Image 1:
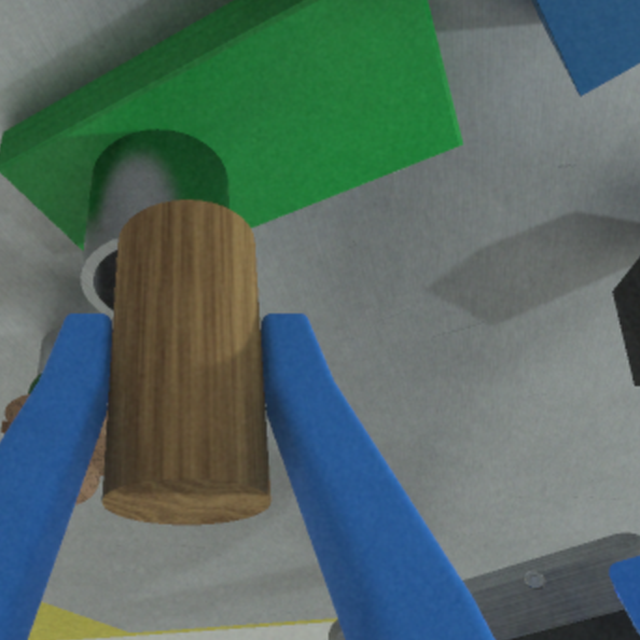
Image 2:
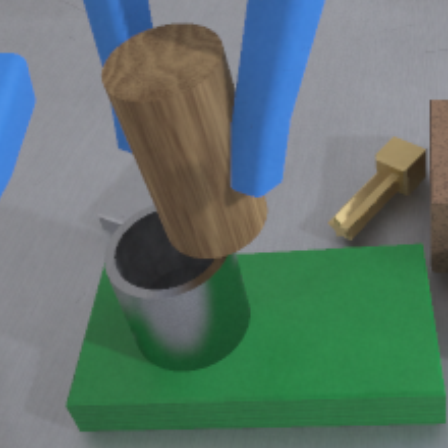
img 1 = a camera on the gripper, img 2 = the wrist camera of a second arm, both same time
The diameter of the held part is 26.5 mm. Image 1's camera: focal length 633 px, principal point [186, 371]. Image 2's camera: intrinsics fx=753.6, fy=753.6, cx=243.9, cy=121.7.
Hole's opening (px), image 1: [157, 285]
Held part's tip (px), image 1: [186, 247]
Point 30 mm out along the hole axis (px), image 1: [154, 410]
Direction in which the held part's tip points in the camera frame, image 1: [0.00, -0.89, 0.46]
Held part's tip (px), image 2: [216, 216]
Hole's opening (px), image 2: [167, 246]
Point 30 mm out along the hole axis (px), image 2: [137, 156]
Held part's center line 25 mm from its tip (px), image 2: [192, 146]
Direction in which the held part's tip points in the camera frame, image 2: [0.20, 0.73, 0.65]
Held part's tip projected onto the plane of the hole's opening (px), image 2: [217, 219]
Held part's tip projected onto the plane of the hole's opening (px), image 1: [186, 243]
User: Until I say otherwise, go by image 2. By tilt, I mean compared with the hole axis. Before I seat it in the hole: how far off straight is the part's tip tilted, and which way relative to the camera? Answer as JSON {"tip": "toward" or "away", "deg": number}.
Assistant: {"tip": "away", "deg": 2}
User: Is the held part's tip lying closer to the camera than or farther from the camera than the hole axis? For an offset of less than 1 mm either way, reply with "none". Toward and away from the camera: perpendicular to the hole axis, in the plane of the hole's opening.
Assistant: Farther
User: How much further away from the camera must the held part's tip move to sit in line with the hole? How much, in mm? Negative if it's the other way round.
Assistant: -3.8
